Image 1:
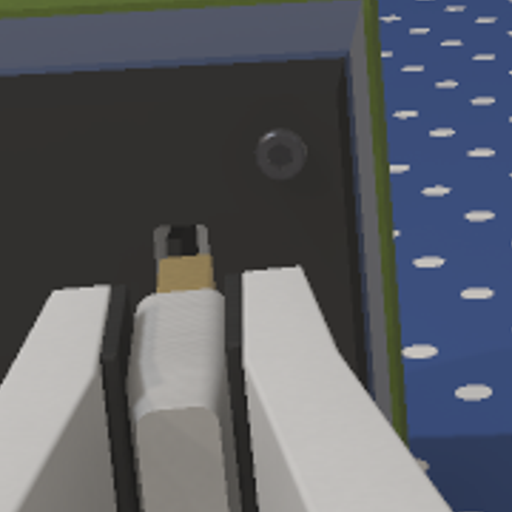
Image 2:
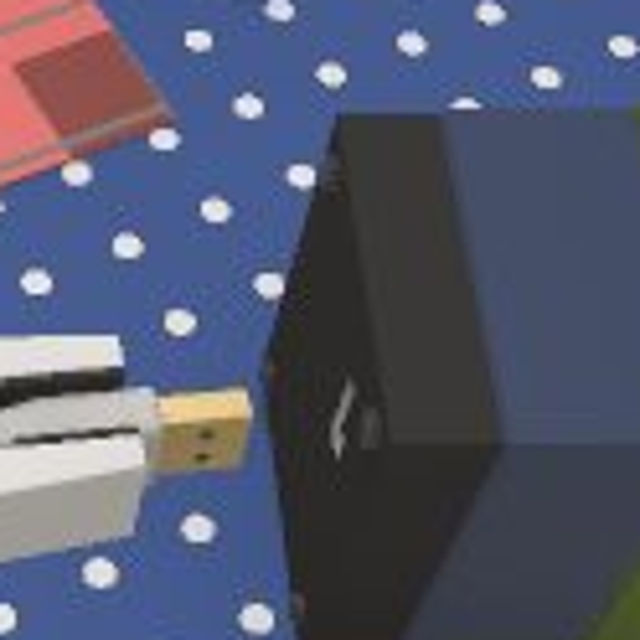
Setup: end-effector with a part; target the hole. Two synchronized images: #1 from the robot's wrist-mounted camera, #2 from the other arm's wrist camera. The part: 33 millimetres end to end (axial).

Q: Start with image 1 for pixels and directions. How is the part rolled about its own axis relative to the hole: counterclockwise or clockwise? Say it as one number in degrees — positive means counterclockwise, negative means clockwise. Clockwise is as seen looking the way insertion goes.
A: 1
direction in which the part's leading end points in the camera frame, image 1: [-0.01, -0.13, 0.99]
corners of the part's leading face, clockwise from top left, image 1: [159, 258], [211, 252], [225, 385], [173, 390]
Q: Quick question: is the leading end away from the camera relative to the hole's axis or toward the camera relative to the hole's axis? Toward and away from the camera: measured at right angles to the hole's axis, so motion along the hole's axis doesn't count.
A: toward
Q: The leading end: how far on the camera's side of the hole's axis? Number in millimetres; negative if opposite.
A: 2.8
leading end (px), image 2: [243, 428]
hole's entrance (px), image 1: [185, 290]
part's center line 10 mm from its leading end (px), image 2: [168, 435]
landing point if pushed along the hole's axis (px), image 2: [349, 427]
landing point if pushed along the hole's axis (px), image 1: [211, 269]
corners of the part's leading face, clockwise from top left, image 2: [247, 387], [254, 416], [240, 467], [233, 439]
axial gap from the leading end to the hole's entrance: 13.8 mm
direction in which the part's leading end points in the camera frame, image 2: [0.99, -0.10, 0.11]
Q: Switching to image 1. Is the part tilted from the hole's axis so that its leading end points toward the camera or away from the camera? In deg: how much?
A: away, 2 degrees
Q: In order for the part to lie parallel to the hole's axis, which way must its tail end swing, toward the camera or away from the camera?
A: away
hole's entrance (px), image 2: [343, 418]
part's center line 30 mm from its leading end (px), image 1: [184, 463]
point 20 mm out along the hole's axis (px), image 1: [154, 370]
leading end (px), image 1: [192, 321]
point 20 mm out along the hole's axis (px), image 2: [192, 419]
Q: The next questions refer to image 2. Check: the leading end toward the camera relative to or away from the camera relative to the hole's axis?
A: toward
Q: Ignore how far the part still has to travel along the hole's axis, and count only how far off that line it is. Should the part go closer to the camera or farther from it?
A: Farther
